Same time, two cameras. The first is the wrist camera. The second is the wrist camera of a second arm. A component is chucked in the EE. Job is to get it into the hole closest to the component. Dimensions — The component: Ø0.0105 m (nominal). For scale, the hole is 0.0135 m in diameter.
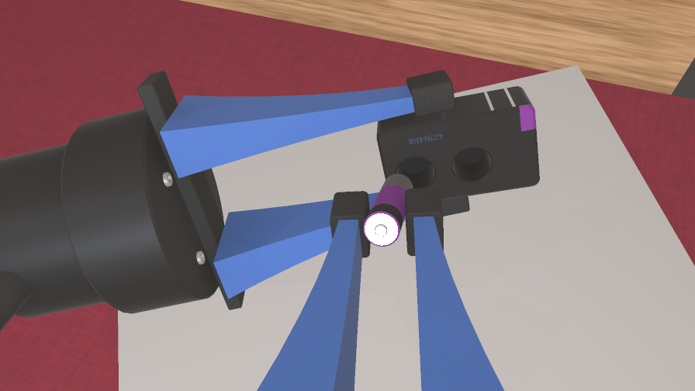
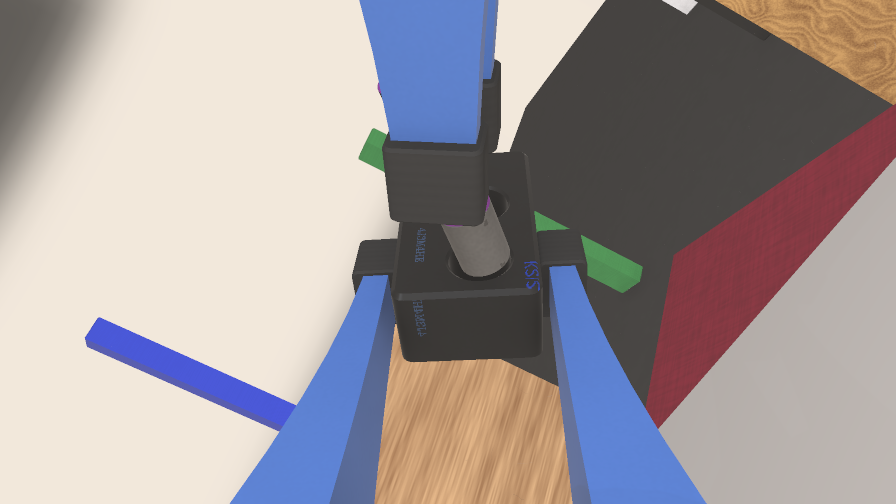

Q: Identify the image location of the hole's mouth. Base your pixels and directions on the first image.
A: x=415, y=174

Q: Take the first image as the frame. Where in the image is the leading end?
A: x=398, y=187

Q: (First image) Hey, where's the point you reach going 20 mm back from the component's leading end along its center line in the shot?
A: x=391, y=204

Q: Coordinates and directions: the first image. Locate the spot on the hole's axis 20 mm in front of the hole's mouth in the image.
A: x=417, y=202

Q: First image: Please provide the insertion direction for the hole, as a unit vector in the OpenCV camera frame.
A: [0.08, -0.49, 0.87]

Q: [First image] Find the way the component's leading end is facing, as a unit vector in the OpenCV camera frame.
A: [0.20, -0.28, 0.94]

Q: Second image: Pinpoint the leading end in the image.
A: x=485, y=258

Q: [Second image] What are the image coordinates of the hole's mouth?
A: x=479, y=258

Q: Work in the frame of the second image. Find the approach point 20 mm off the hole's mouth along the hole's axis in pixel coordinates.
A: x=473, y=180

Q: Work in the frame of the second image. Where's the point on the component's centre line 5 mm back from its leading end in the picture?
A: x=478, y=241

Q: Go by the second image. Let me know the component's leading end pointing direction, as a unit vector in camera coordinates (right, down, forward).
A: [0.33, 0.69, 0.64]

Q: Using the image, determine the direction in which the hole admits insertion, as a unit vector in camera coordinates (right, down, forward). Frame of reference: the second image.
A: [0.09, 0.77, 0.63]

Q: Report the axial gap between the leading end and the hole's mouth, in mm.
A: 5.2

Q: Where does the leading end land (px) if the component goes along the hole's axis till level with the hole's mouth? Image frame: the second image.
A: x=487, y=278

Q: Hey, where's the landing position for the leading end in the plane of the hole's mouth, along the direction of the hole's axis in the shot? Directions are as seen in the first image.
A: x=398, y=180

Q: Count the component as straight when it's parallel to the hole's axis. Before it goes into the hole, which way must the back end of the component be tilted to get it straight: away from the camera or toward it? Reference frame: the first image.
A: The back end must be tilted 13.4° away from the camera.

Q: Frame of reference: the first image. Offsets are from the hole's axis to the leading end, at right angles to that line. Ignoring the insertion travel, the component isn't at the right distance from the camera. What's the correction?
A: Bring it closer to the camera.

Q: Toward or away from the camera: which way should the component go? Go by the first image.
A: Toward the camera

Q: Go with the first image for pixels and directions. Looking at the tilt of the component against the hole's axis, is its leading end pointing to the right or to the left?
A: right
